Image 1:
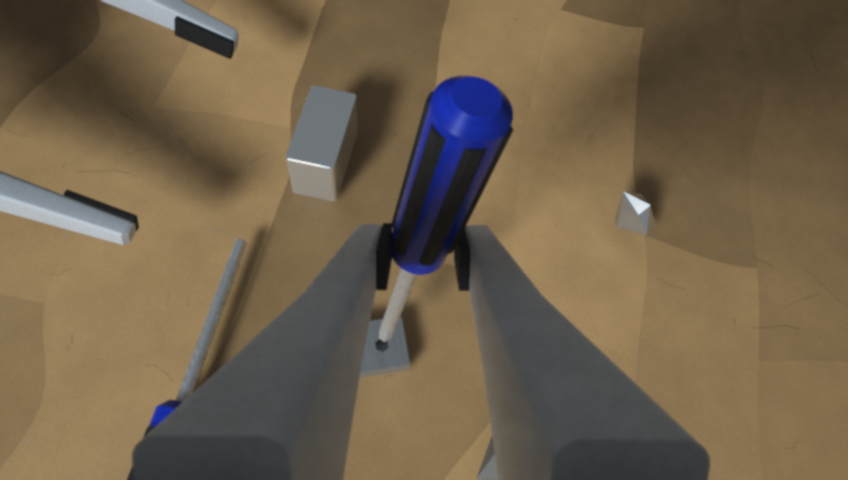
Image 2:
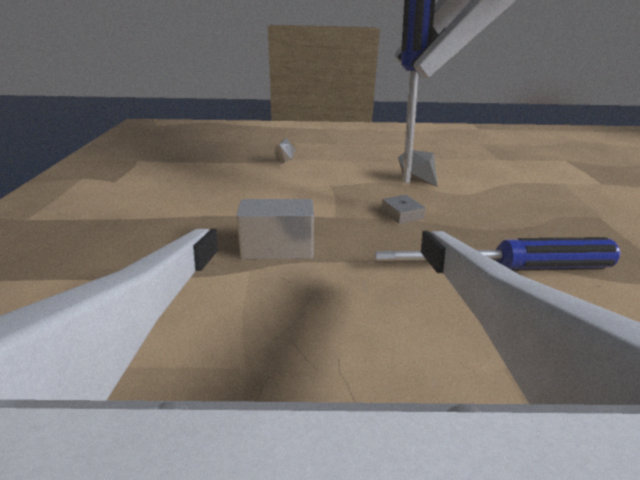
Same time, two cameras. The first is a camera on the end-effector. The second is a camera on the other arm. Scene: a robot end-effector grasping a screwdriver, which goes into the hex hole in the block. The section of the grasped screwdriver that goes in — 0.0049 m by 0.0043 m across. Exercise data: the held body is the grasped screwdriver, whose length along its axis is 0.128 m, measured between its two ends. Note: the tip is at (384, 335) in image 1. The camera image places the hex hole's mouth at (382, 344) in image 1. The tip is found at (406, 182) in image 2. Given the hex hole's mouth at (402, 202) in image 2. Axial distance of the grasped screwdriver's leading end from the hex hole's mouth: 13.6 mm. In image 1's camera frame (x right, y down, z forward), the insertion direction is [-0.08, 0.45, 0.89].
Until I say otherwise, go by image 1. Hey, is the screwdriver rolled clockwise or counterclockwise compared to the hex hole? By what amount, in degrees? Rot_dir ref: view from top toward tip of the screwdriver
11 deg clockwise
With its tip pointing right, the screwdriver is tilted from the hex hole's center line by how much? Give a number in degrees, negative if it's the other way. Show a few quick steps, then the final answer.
Tip at (384, 335)
50 mm back along its center line: (407, 277)
If it were straight, that would be at (389, 280)
The difference has a component of 17.3 px right
At about 3.5 px/mm, that's 17.3 / 3.5 = 4.9 mm
Its top leans asin(4.9 / 50) = 6° that way, so its tip points left
So: -6
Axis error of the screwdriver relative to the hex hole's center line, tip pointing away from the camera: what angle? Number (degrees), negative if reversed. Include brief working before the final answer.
Tip at (384, 335)
50 mm back along its center line: (407, 277)
If it were straight, that would be at (389, 280)
The difference has a component of 4.7 px away from the camera
At about 3.22 px/mm, that's 4.7 / 3.22 = 1.5 mm
Its top leans asin(1.5 / 50) = 2° that way, so its tip points towards the camera
So: -2
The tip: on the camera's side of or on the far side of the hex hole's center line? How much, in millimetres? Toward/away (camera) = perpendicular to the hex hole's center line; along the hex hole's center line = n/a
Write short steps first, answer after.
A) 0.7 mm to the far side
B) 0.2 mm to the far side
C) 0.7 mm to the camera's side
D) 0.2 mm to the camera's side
Image 1: tip at (384, 335), hex hole at (382, 344)
Image 2: tip at (406, 182), hex hole at (402, 202)
Let g be the gap along the axis, d the offset away from image 1's camera, and s the offset to the right in image 1
s ≈ 0.6 mm
In image 1 it looks 3.4 mm out along the axis: 0.3 g + 0.96 d = 3.4
In image 2 it looks 12.7 mm out along the axis: 0.91 g - 0.17 d + 0.38 s = 12.7
Solving: g = 13.6 mm, d = -0.7 mm
So: C
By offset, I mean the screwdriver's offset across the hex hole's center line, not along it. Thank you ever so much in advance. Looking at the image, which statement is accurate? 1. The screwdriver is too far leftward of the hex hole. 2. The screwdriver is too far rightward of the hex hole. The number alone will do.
2
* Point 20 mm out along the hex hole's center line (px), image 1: (383, 327)
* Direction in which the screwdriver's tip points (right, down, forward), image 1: [-0.18, 0.47, 0.87]
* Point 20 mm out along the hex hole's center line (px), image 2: (407, 173)
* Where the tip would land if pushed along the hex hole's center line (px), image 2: (403, 201)
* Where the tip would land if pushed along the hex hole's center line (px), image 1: (383, 346)
